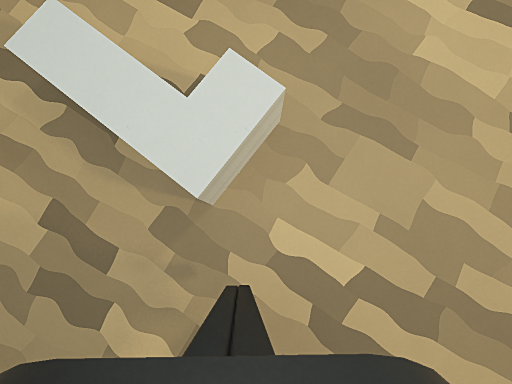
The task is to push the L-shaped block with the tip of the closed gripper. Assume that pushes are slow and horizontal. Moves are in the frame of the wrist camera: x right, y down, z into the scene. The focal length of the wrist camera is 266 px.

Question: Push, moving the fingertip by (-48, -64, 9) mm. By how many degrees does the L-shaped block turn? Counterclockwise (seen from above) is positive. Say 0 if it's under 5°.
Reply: 0

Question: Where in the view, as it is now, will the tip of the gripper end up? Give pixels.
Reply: (131, 138)
